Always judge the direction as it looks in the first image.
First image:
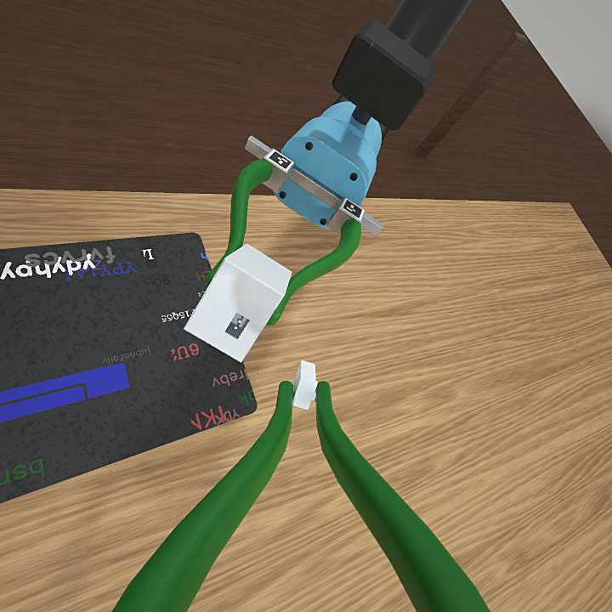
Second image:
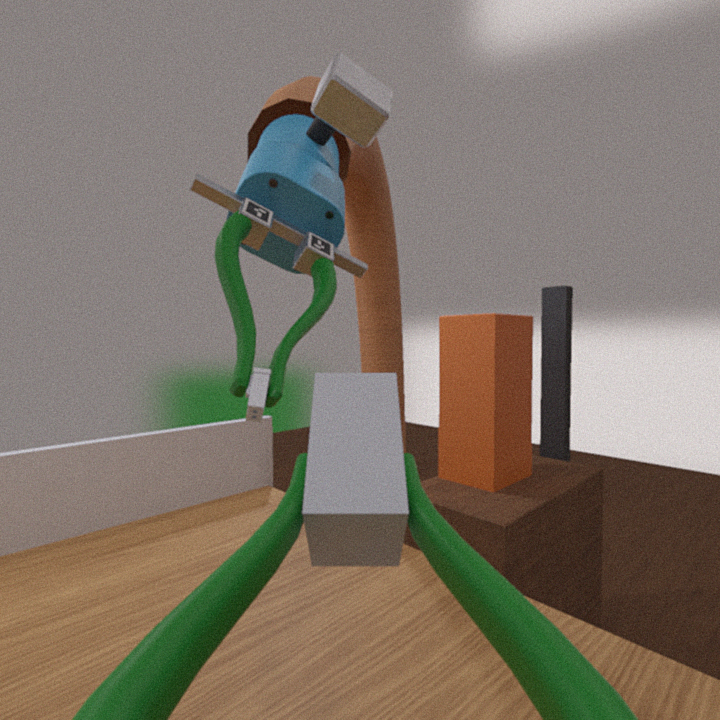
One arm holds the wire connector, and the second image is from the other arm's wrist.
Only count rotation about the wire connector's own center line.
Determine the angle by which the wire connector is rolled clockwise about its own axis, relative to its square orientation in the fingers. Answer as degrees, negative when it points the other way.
18
